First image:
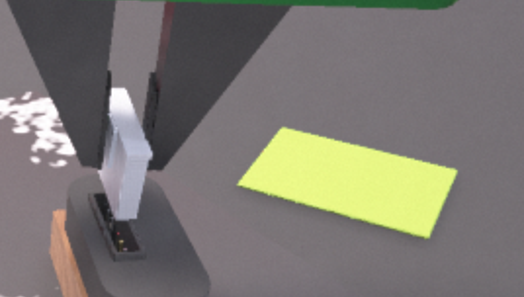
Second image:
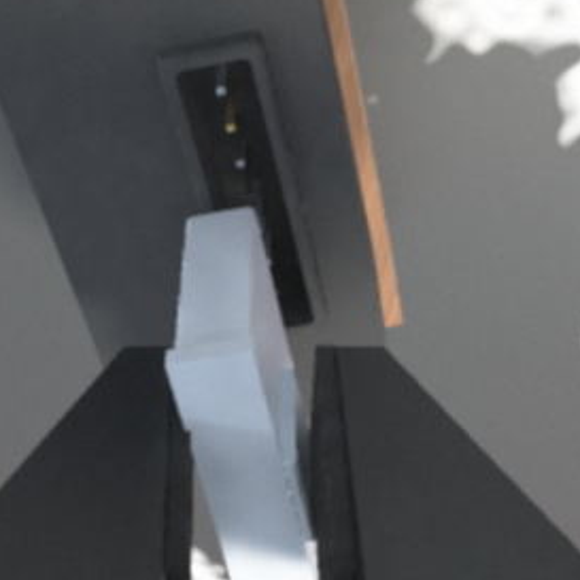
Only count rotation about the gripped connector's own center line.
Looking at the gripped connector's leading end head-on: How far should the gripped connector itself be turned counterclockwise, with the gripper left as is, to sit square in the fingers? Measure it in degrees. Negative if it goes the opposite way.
13
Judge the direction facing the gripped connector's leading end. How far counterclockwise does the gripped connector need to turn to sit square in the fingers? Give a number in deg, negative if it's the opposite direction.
13
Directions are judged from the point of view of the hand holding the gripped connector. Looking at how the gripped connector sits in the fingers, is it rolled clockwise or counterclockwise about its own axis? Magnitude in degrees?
counterclockwise, 13°
